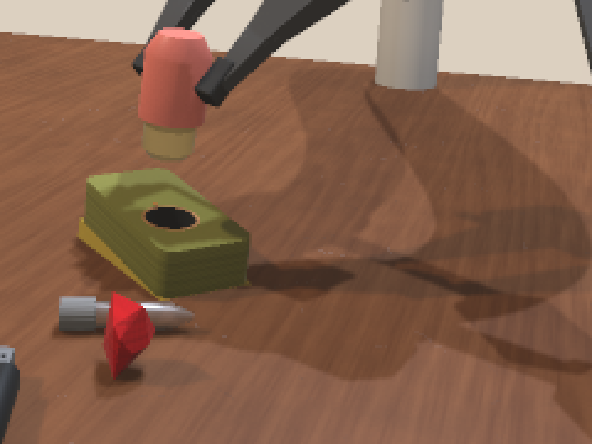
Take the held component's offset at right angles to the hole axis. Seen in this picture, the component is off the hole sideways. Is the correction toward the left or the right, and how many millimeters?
Toward the right, 3.4 mm

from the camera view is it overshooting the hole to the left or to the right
to the left
